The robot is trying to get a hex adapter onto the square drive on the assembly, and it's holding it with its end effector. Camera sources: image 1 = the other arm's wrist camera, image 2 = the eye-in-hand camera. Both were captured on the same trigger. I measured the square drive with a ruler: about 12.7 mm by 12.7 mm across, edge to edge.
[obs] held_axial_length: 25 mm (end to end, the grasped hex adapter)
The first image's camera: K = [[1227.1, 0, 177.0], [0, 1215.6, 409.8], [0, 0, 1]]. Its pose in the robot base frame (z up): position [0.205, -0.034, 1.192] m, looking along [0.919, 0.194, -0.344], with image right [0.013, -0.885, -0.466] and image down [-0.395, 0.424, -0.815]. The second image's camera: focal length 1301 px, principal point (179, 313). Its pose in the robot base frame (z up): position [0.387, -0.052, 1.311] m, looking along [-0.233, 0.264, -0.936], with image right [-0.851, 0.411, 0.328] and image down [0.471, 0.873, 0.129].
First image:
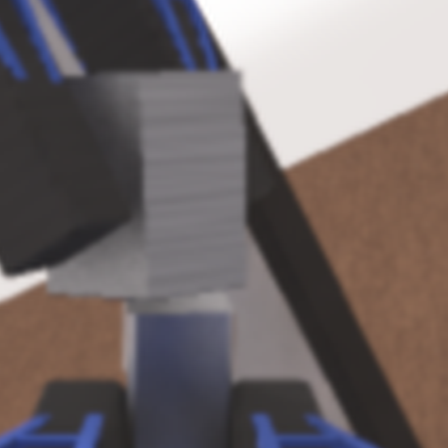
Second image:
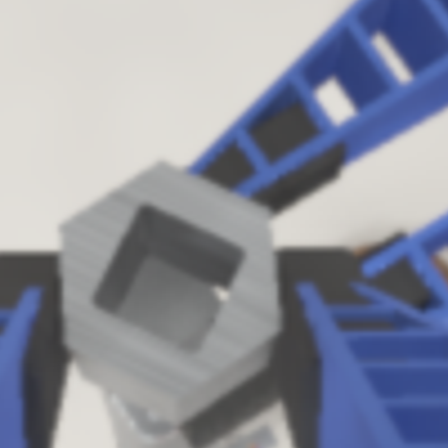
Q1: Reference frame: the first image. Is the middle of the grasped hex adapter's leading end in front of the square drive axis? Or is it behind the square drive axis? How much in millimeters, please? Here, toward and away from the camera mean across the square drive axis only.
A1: behind, 1 mm
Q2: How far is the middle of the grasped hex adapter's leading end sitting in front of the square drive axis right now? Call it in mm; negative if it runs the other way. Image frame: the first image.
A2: -1
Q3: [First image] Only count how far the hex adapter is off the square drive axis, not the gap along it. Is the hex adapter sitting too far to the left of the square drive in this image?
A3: Yes
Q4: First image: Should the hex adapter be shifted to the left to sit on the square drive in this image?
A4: No
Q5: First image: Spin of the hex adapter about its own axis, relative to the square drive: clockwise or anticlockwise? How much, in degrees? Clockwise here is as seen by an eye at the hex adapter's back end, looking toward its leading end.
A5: anticlockwise, 28 deg
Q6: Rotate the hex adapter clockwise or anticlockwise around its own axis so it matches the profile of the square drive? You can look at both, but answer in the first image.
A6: clockwise
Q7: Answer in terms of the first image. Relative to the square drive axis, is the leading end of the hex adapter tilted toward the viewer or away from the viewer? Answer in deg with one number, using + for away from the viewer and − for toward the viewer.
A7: -1
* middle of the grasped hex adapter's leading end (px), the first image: (146, 282)
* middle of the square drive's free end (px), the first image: (177, 302)
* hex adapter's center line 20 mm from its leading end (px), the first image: (140, 115)
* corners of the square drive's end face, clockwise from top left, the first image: (124, 292), (224, 291), (235, 312), (127, 313)
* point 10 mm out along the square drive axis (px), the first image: (177, 220)
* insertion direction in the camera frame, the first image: [0.00, 0.96, 0.29]
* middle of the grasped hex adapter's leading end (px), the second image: (170, 321)
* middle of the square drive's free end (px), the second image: (160, 297)
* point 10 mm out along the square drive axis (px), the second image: (159, 277)
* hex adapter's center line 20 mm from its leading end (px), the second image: (169, 287)
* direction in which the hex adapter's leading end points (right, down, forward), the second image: [0.00, 0.20, 0.98]
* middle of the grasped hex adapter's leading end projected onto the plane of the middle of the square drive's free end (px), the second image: (170, 325)
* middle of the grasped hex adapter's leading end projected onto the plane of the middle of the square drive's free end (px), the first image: (146, 300)
